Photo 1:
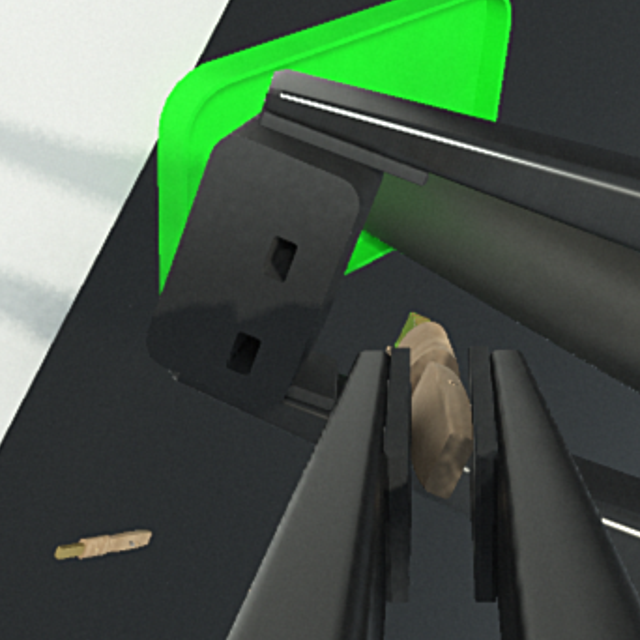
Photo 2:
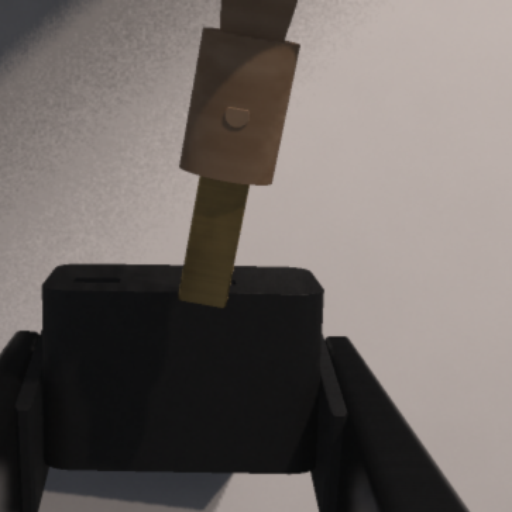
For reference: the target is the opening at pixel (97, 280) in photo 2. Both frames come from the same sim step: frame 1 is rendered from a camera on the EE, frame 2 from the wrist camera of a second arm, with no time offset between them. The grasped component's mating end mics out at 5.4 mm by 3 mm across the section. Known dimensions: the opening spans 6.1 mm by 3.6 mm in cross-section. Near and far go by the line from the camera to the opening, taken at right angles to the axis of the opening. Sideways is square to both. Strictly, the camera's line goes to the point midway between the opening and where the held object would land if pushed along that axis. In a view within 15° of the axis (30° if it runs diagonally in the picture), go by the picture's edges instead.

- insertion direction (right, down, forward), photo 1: [0.12, -0.31, 0.94]
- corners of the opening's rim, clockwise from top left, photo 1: (238, 330), (262, 340), (248, 377), (224, 367)
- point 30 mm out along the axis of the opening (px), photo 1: (183, 434)
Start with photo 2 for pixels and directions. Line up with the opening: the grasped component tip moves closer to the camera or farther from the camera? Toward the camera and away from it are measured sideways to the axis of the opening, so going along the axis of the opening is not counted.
farther
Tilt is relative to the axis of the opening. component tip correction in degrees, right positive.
8
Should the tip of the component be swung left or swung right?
It should be swung right.
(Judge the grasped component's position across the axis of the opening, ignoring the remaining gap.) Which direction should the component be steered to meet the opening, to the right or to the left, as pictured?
It should be steered to the left.
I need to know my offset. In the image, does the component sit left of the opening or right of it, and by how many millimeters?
Right of it, 12.6 mm
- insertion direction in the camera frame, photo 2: [-0.01, 0.98, 0.21]
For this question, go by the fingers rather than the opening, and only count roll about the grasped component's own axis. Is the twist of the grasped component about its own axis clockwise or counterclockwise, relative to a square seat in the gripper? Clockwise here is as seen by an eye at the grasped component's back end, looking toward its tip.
clockwise
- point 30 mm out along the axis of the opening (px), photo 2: (97, 44)
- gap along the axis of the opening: 1.6 mm
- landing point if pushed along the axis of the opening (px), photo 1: (414, 329)
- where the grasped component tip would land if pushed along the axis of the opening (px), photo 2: (201, 314)
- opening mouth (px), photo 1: (243, 353)
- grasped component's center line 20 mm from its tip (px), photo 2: (235, 121)
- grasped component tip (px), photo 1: (412, 332)
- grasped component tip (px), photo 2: (202, 300)
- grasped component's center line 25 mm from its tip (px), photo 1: (426, 380)
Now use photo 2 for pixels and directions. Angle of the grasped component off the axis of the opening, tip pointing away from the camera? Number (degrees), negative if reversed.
8
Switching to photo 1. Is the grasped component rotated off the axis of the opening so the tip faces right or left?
left
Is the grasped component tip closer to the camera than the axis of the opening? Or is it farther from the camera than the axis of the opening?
closer
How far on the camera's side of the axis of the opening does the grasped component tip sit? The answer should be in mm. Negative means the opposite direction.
16.0
